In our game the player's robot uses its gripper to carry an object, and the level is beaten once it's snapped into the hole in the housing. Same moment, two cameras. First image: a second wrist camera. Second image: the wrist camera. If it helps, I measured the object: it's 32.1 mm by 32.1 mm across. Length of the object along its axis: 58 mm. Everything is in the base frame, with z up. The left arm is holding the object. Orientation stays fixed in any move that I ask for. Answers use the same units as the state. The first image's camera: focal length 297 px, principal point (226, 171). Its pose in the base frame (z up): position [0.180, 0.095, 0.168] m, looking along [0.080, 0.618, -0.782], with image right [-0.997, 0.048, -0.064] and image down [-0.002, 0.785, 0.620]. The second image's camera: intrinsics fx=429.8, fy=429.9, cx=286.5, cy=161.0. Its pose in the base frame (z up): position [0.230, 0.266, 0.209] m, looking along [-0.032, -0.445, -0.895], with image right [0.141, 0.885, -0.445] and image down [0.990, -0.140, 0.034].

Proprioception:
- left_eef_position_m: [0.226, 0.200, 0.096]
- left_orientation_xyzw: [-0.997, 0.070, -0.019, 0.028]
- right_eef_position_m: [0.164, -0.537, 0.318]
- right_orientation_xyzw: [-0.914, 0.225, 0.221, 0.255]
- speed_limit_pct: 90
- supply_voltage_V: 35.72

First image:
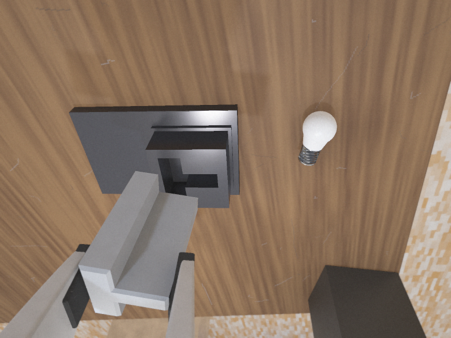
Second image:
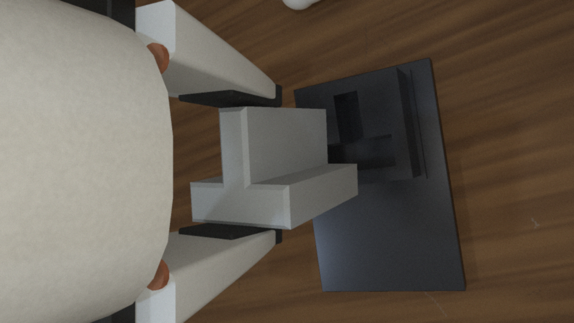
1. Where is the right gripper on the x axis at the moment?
0.164

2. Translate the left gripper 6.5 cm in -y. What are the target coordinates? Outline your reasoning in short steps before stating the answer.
Now at [0.226, 0.200, 0.096]
Move by [0.000, -0.065, 0.000]
x: 0.226 + 0.000 = 0.226
y: 0.200 - 0.065 = 0.135
z: 0.096 + 0.000 = 0.096
=> [0.226, 0.135, 0.096]

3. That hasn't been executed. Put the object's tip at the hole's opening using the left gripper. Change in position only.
[-0.007, 0.007, -0.023]
